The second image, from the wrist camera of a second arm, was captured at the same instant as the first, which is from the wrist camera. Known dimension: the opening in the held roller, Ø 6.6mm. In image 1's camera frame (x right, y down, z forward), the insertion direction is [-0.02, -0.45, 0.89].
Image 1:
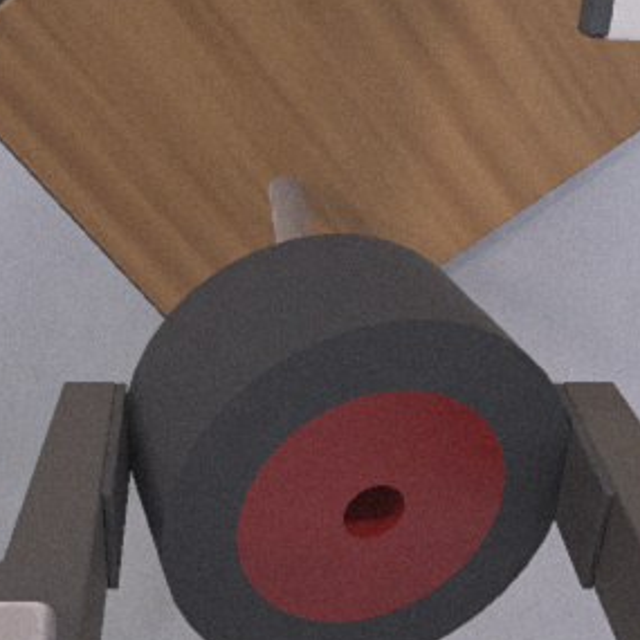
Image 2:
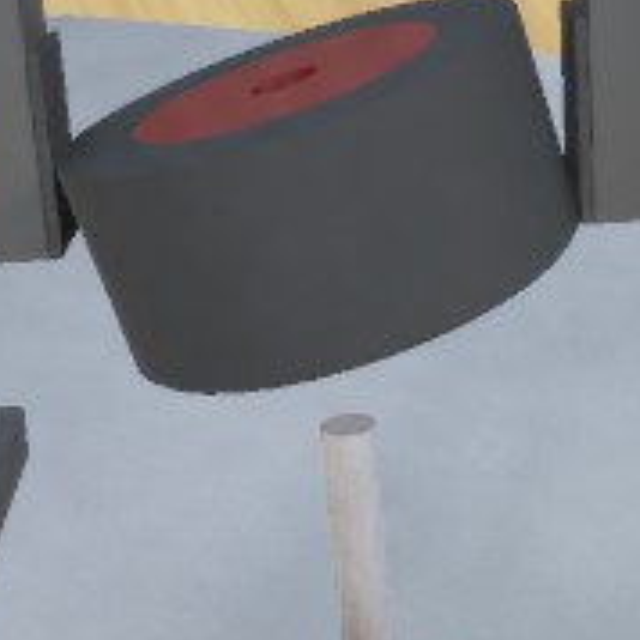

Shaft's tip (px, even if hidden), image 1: (314, 336)
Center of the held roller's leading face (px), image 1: (306, 402)
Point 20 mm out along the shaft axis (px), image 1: (331, 424)
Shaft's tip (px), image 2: (348, 424)
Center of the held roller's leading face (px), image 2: (358, 287)
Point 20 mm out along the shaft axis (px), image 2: (329, 223)
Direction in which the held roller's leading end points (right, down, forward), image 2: [0.31, 0.88, 0.35]
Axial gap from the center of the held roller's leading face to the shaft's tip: 13.0 mm
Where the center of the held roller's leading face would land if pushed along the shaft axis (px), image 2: (369, 416)
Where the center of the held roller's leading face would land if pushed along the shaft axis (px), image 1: (297, 347)
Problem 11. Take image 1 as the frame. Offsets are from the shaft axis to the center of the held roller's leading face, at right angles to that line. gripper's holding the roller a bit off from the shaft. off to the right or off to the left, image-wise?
to the left
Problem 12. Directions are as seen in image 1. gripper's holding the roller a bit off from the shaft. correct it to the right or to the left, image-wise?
to the right
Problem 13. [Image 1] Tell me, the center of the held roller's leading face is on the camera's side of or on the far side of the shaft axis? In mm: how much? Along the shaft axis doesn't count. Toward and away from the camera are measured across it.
Far side, 1.2 mm
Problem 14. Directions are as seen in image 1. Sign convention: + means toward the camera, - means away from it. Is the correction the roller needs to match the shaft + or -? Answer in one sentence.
The correction is +.
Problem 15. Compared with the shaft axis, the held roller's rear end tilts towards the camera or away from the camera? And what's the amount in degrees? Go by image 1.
Away, 4 degrees
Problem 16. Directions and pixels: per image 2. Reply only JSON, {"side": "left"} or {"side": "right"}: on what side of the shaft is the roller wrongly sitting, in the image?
{"side": "right"}
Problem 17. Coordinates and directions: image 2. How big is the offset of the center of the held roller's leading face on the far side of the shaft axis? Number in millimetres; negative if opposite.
1.6
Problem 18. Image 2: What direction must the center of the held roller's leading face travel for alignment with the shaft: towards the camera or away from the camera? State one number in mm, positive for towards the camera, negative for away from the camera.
1.6
